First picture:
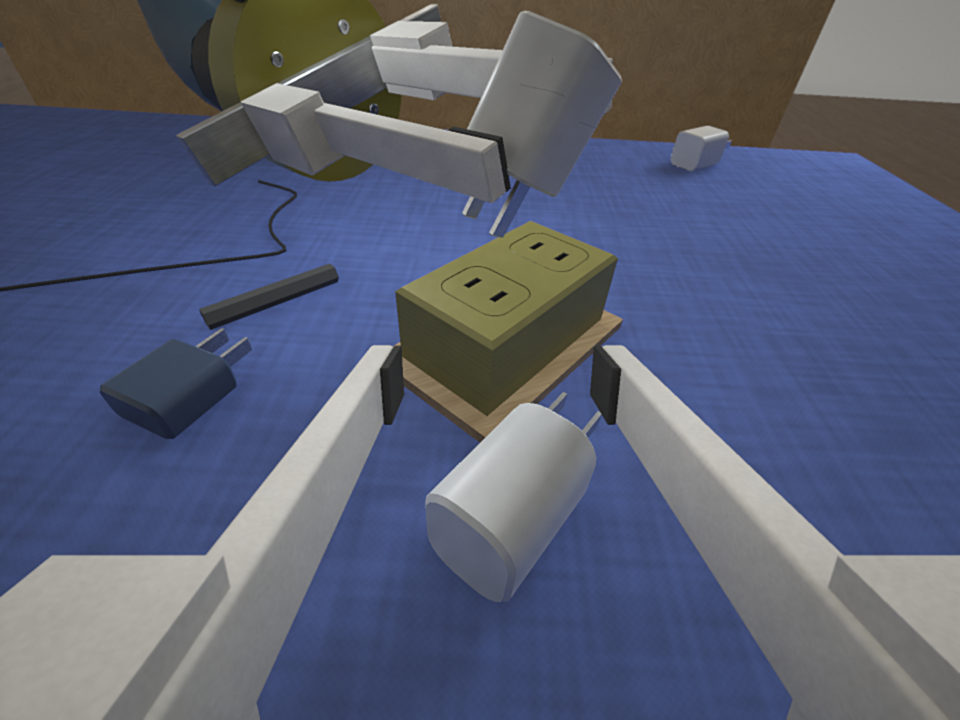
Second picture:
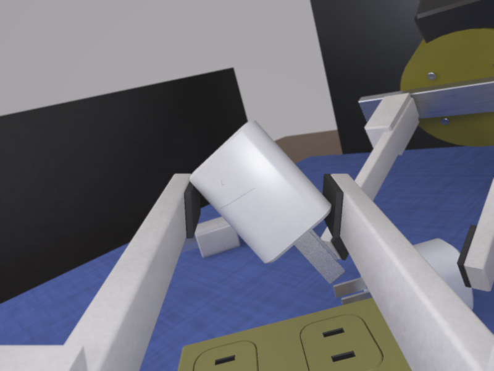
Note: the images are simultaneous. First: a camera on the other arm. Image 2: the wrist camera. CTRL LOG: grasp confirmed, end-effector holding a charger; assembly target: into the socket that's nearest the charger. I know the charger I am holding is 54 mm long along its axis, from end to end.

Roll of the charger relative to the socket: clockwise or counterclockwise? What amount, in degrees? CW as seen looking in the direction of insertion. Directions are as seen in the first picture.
2.2 degrees clockwise
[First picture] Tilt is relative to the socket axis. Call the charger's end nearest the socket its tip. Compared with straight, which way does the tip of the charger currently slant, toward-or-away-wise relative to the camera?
Toward the camera
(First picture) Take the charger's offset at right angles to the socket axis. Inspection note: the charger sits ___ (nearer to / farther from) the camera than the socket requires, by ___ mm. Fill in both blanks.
Nearer to, 4.2 mm
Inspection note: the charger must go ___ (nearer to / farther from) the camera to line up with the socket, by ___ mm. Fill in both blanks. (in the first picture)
Farther from, 4.2 mm
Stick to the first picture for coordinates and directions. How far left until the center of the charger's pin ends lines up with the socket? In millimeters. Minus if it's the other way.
-2.4
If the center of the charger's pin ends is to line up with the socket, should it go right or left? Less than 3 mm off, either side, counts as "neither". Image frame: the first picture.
neither
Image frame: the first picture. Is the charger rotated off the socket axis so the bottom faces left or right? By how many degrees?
24.6 degrees left
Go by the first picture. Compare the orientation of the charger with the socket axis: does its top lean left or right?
Right
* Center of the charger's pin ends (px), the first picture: (482, 226)
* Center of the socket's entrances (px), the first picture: (485, 289)
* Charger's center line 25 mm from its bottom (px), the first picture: (520, 150)
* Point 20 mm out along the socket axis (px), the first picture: (488, 239)
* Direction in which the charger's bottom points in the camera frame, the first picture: [-0.46, 0.79, 0.41]
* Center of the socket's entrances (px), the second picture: (338, 343)
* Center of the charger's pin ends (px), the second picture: (334, 270)
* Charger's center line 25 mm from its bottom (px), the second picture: (284, 214)
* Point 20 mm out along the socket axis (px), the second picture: (325, 293)
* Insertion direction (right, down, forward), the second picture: [0.26, 0.94, 0.23]
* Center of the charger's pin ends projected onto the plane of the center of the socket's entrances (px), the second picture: (350, 338)
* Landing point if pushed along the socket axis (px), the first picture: (478, 295)
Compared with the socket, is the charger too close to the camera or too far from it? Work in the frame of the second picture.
Too far
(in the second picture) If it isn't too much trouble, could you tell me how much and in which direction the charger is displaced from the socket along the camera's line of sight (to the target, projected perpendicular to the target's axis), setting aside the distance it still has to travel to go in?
1.4 mm away from the camera
